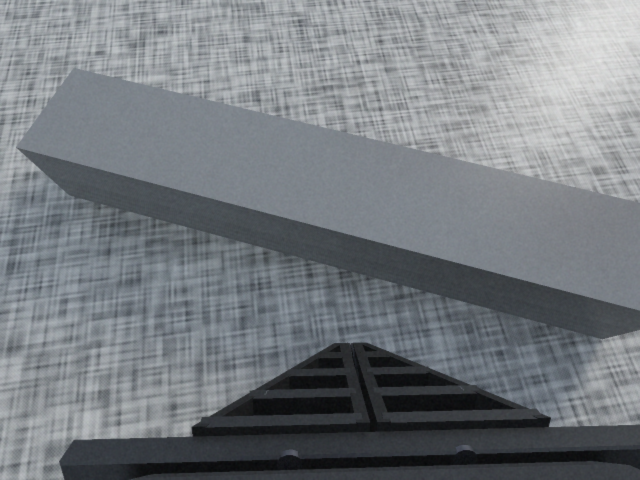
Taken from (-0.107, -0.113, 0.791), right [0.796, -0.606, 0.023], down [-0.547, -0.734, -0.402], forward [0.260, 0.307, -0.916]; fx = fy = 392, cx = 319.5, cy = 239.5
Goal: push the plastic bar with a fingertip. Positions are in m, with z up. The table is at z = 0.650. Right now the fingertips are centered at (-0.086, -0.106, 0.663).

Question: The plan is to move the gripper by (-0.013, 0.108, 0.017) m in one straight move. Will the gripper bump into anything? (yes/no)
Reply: yes
